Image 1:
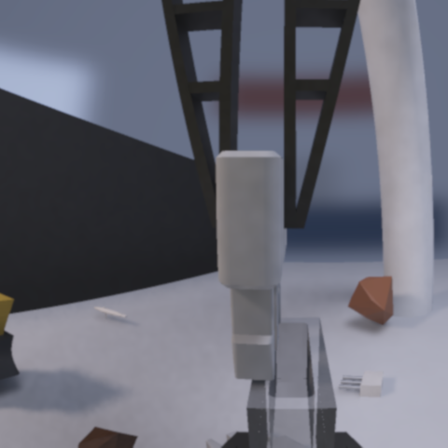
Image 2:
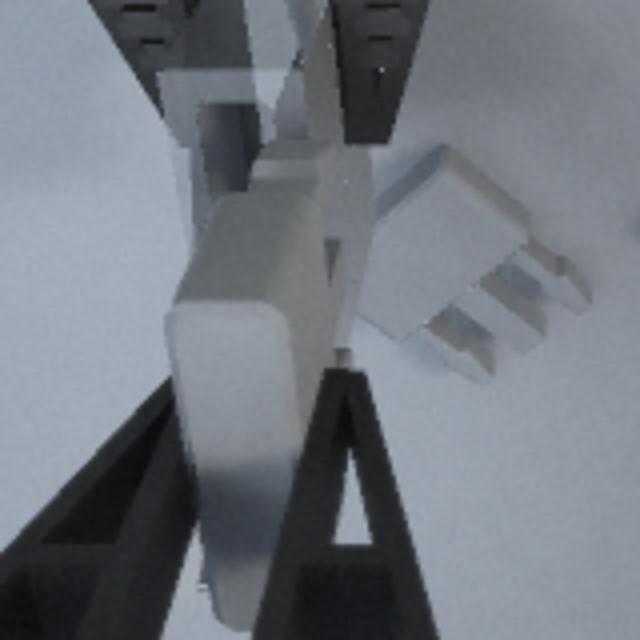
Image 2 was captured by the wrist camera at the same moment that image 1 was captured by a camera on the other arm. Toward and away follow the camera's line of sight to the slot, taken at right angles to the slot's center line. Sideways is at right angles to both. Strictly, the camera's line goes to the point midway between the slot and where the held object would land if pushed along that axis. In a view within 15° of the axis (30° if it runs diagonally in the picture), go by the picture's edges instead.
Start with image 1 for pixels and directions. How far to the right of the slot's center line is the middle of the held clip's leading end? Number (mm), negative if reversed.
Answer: -6.7

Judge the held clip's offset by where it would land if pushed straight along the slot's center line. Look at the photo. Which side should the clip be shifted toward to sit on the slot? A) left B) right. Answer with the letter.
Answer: B

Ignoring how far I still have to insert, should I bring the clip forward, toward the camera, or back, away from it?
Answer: I should bring it forward.

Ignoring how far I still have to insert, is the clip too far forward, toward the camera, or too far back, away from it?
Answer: It's too far back.

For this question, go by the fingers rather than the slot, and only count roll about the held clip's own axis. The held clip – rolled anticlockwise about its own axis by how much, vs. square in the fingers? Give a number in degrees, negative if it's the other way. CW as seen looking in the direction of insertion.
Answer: 0

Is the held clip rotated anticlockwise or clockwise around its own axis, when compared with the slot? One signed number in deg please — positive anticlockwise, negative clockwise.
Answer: -1

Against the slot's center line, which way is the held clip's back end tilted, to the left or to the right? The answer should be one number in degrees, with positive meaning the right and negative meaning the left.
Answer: 0
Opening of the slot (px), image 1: [291, 353]
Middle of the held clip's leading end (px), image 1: [261, 344]
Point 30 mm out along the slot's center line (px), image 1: [291, 222]
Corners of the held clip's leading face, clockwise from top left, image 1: [252, 318], [281, 318], [274, 380], [234, 378]
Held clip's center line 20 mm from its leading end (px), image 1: [259, 261]
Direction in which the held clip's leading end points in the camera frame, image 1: [0.00, 1.00, 0.01]
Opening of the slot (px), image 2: [253, 242]
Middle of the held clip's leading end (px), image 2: [312, 260]
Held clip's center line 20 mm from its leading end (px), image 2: [285, 354]
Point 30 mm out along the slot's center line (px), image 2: [199, 387]
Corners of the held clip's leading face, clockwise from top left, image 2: [265, 138], [334, 139], [354, 370], [292, 370]
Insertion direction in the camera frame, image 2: [0.00, -0.56, 0.83]
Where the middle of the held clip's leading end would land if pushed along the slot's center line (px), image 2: [314, 255]
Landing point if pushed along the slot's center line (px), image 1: [261, 349]
